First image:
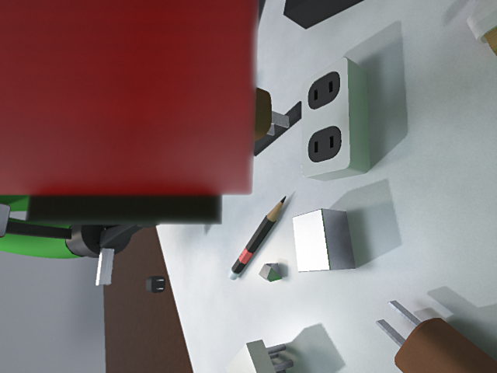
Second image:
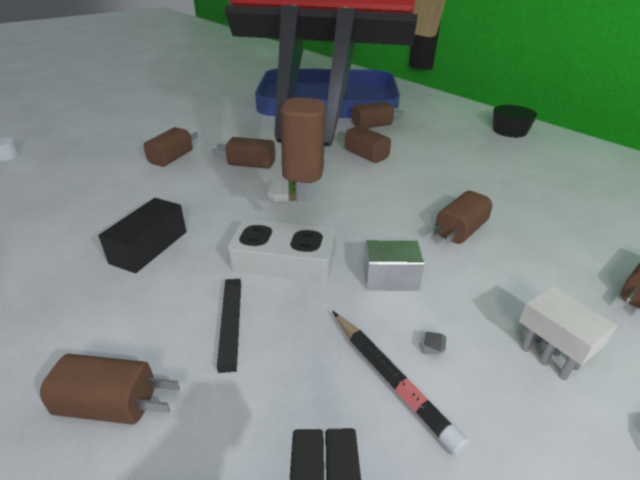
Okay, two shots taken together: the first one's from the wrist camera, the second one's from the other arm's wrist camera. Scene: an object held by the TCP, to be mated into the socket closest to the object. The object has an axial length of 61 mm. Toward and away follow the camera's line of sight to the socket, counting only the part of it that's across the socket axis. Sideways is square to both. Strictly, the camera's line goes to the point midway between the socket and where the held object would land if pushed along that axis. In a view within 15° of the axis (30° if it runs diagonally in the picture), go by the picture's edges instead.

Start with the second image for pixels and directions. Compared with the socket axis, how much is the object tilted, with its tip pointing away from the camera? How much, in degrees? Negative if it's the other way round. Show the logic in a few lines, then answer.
If it were straight, the object would be seen about 60° from end-on
It's seen about 59° from end-on
Its back end leans 60 - 59 = 1° towards the camera, so its tip points away from the camera
So: 1
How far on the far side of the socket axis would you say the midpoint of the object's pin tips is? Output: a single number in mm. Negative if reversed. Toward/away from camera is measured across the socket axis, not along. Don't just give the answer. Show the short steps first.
The second image: tip at (302, 195), socket at (306, 240)
The first image: tip at (281, 126), socket at (323, 144)
Let g be the gap along the axis, d the offset away from the second image's camera, and s the offset to the right in the second image
s ≈ -2.1 mm
In the second image it looks 30.0 mm out along the axis: 0.81 g + 0.59 d = 30.0
In the first image it looks 26.1 mm out along the axis: 0.69 g - 0.55 d - 0.47 s = 26.1
Solving: g = 36.7 mm, d = 0.4 mm
So: 0.4
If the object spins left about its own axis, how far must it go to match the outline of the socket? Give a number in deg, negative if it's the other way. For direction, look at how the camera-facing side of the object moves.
2
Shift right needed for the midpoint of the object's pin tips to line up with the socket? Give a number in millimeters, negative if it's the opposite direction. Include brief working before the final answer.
Tip at (302, 195), socket at (306, 240)
Gap along the axis ≈ 36.8 mm
Pushed straight in, it lands at (303, 239)
Its miss has a component of 2.9 px left
Scale that way ≈ 1.4 px/mm
Offset = 2.9 / 1.4 = 2.1 mm
So: 2.1
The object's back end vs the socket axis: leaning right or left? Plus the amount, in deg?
right, 1°
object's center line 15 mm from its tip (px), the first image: (260, 120)
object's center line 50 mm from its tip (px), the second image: (303, 123)
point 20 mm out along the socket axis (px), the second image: (306, 216)
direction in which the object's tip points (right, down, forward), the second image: [-0.03, 0.80, 0.60]
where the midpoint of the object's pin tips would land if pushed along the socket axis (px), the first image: (323, 141)
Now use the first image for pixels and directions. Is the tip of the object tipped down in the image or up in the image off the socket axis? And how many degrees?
up, 1°
